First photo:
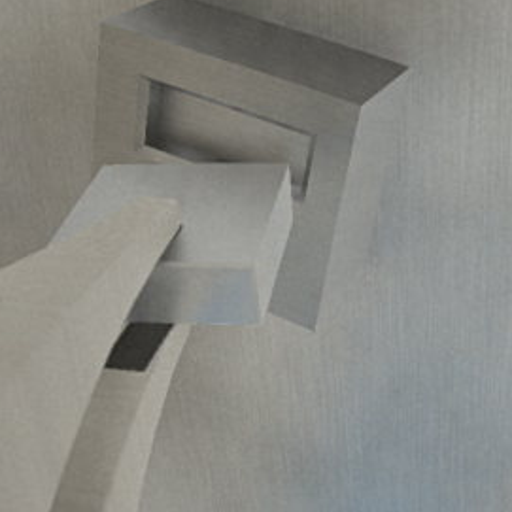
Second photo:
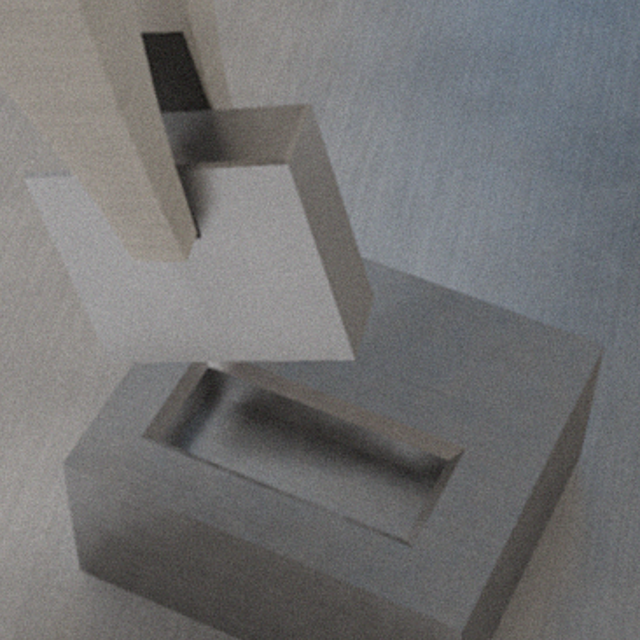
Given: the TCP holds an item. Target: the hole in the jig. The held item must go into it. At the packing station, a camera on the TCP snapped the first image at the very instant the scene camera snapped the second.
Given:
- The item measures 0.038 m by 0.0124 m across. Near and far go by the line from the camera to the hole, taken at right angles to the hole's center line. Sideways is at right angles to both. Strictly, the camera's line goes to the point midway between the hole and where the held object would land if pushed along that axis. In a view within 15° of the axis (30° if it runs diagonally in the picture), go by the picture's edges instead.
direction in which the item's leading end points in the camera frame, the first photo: [0.00, -0.59, 0.81]
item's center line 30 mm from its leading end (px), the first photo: [156, 274]
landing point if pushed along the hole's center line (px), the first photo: [254, 148]
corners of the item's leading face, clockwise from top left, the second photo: [139, 310], [371, 304], [353, 359], [116, 362]
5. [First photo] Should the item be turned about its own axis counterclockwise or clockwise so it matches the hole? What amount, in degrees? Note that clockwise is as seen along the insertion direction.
clockwise, 12 deg
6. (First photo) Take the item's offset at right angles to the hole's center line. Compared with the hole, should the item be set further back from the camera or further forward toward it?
Further back
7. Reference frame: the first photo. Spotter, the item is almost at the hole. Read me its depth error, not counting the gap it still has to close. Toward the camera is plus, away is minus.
+7 mm
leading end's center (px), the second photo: [242, 334]
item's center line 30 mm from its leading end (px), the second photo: [179, 174]
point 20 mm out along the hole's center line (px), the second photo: [304, 361]
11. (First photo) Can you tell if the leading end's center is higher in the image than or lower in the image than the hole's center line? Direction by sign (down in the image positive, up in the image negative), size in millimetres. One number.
5
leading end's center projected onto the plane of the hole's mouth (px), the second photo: [245, 431]
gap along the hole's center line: 24 mm
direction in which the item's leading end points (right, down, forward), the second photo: [0.25, 0.70, 0.66]
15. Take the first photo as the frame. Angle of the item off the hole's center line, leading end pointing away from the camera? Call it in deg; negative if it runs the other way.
11
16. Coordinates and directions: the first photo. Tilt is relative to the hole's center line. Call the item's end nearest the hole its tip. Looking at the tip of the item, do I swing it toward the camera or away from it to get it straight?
Toward
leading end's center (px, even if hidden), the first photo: [198, 190]
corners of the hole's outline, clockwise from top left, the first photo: [145, 84], [307, 140], [295, 206], [139, 148]
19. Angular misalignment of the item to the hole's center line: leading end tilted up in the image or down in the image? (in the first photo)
up
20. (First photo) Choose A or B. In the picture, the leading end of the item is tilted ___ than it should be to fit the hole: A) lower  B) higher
B
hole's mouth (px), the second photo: [303, 442]
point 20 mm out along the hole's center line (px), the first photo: [169, 177]
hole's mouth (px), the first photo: [218, 143]
